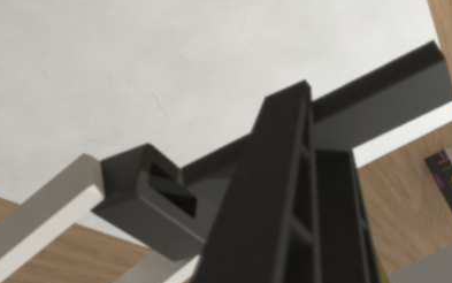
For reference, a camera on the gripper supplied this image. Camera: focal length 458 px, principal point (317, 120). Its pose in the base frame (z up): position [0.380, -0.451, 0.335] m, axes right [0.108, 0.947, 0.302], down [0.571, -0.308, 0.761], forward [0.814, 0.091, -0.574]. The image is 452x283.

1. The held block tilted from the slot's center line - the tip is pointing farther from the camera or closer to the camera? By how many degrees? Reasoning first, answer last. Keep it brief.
If it were straight, the held block would be seen about 59° from end-on
It's seen about 64° from end-on
Its back end leans 64 - 59 = 5° farther from the camera, so its tip points closer to the camera
=> Closer, 5°

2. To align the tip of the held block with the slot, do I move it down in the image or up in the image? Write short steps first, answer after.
Tip at (205, 189), slot at (174, 191)
Gap along the axis ≈ 9.8 mm
Pushed straight in, it lands at (176, 198)
Its miss has a component of 7.2 px down in the image
Scale that way ≈ 3.46 px/mm
Offset = 7.2 / 3.46 = 2.1 mm
=> Up

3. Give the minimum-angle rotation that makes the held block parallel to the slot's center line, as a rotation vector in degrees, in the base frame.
[9, 3, 0]

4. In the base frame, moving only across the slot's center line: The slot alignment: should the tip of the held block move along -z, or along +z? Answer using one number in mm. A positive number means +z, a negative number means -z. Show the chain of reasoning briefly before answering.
Move down in the image ≈ -2.1 mm, along [0.53, -0.01, 0.85]
Move farther from the camera ≈ 0.0 mm, along [0.80, 0.35, -0.49]
z: -2.1 × 0.85 + 0.0 × -0.49 = -1.8 mm
=> -1.8

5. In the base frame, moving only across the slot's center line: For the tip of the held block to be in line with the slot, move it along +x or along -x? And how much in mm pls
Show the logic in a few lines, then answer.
Move down in the image ≈ -2.1 mm, along [0.53, -0.01, 0.85]
Move farther from the camera ≈ 0.0 mm, along [0.80, 0.35, -0.49]
x: -2.1 × 0.53 + 0.0 × 0.8 = -1.1 mm
=> -x, 1.1 mm

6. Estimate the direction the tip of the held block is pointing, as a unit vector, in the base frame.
[0.29, -0.96, -0.03]

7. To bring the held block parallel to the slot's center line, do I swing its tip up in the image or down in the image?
Up

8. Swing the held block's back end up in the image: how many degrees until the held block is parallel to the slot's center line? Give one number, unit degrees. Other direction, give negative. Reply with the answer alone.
-8

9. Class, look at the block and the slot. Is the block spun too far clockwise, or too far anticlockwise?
anticlockwise

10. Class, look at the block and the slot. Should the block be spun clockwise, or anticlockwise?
clockwise

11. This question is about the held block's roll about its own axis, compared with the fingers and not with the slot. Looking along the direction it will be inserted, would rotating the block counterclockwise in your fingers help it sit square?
No

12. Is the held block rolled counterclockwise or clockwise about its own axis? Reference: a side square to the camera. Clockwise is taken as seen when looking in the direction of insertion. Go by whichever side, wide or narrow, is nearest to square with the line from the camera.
Clockwise

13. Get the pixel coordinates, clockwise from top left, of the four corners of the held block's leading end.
(180, 165), (223, 190), (227, 210), (183, 188)

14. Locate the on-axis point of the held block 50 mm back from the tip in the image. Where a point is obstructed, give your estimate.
(363, 111)

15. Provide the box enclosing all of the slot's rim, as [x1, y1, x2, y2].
[146, 160, 198, 220]

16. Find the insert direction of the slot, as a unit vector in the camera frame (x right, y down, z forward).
[-0.91, 0.31, 0.26]

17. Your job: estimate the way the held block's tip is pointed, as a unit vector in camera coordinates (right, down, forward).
[-0.88, 0.44, 0.17]

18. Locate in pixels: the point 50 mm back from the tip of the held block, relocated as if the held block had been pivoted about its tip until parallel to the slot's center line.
(371, 135)
